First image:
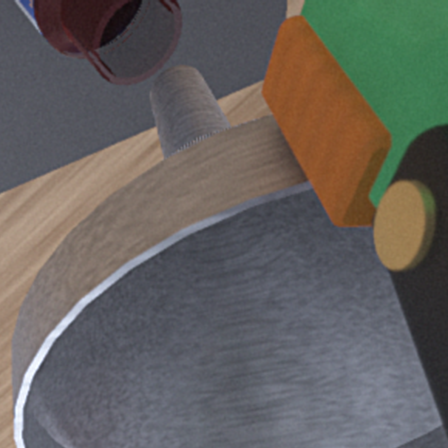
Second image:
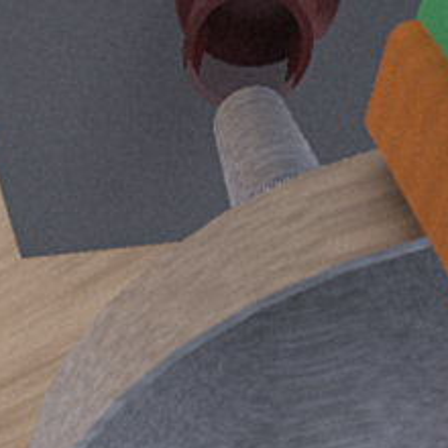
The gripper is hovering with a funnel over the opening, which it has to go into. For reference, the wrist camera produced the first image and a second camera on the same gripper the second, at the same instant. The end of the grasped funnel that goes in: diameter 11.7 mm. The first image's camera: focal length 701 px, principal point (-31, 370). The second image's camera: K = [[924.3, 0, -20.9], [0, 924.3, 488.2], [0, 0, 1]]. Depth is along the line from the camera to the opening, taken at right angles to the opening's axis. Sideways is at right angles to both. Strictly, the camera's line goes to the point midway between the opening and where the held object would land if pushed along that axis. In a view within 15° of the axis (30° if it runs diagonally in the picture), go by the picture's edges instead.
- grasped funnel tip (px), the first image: (176, 91)
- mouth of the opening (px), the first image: (137, 38)
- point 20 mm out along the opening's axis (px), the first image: (184, 86)
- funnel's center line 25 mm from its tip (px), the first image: (208, 171)
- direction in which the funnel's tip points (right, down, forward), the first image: [0.00, -0.75, 0.66]
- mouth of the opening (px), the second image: (246, 50)
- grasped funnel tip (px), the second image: (248, 120)
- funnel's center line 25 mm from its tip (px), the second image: (290, 226)
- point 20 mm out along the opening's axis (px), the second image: (234, 115)
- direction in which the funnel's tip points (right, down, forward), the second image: [0.00, -0.75, 0.66]
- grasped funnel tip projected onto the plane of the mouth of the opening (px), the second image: (260, 51)
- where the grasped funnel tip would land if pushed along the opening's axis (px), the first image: (127, 40)

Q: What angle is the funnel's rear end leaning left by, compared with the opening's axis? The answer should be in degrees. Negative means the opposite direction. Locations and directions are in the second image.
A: -15
